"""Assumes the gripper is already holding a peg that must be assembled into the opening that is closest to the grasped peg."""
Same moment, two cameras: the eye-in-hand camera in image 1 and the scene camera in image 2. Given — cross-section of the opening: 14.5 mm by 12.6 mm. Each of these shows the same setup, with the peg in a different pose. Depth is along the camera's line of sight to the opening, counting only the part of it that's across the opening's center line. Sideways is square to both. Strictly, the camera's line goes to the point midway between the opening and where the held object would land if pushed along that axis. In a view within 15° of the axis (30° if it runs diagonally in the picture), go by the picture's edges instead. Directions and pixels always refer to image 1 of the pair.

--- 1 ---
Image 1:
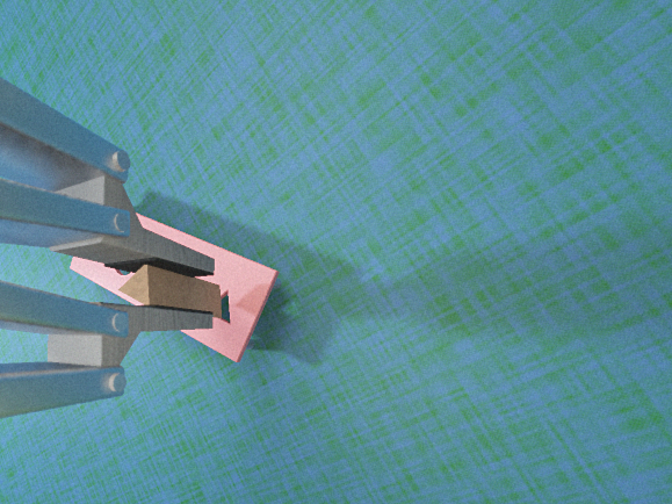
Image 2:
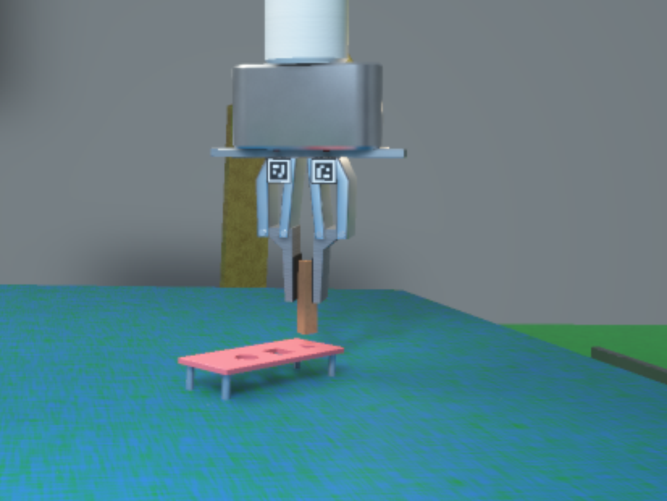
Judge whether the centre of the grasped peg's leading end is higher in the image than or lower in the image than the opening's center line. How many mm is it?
higher, 2 mm
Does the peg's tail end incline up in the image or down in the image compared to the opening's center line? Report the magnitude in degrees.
up, 3 deg
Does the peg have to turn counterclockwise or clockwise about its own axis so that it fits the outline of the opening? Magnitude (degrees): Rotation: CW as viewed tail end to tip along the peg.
0 deg
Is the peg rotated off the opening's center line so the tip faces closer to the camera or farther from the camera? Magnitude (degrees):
farther, 1 deg
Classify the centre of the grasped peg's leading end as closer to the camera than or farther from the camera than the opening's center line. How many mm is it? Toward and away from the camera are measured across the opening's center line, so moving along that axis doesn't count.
closer, 1 mm
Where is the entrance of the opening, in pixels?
(220, 308)
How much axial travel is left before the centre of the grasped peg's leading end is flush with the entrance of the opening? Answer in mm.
9 mm

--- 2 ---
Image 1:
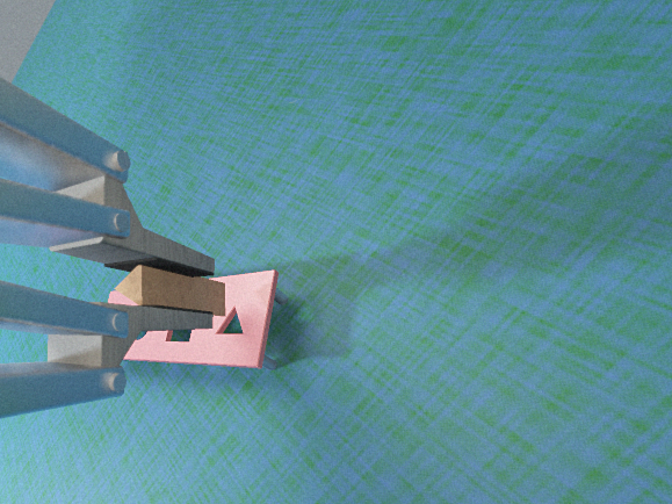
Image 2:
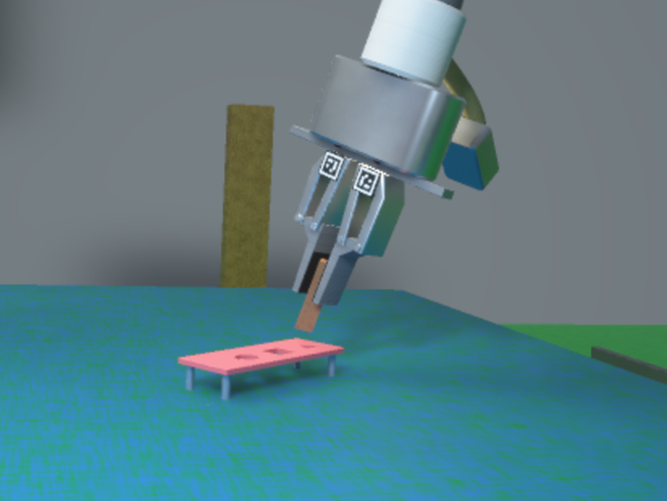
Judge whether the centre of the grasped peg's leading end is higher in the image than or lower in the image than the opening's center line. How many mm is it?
higher, 5 mm
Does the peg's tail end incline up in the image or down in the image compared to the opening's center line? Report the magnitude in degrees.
down, 12 deg
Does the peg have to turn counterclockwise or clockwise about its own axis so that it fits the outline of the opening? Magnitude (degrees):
counterclockwise, 27 deg
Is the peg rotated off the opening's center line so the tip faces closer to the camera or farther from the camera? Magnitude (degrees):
farther, 14 deg
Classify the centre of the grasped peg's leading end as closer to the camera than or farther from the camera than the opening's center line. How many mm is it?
farther, 3 mm
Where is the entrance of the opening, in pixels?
(230, 324)
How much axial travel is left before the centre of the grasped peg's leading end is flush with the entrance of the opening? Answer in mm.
12 mm
